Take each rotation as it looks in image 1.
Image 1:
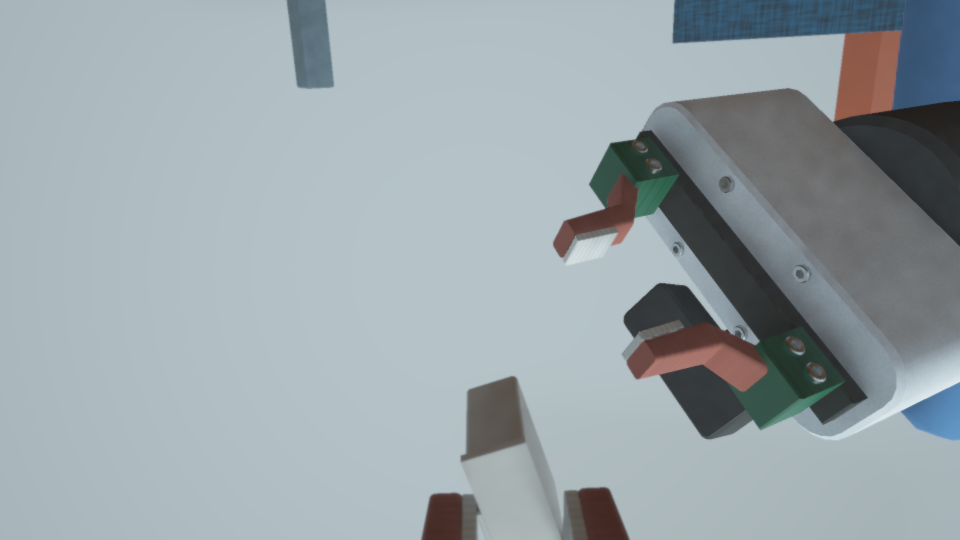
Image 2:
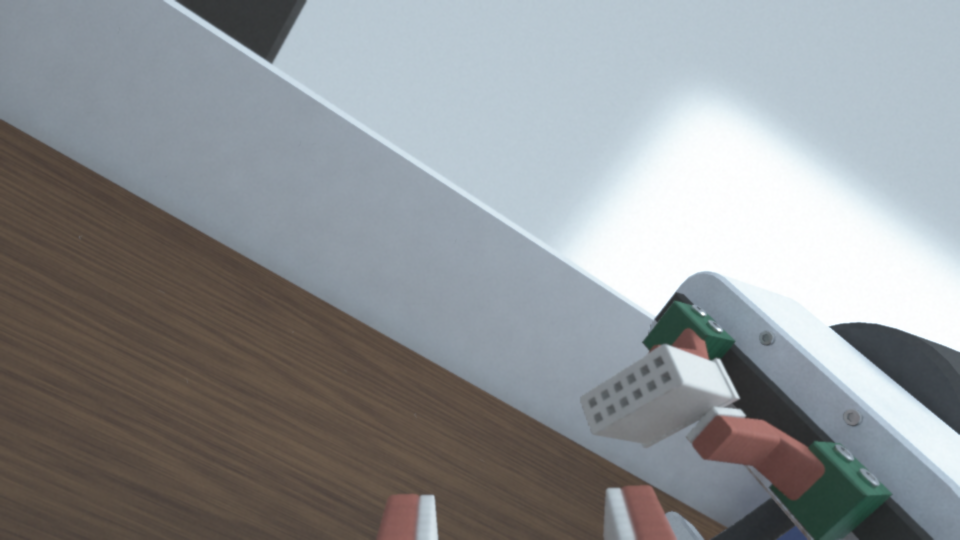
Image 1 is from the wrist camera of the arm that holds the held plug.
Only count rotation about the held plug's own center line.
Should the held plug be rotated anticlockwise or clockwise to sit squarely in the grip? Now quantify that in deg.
17° clockwise
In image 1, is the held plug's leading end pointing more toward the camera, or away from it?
away
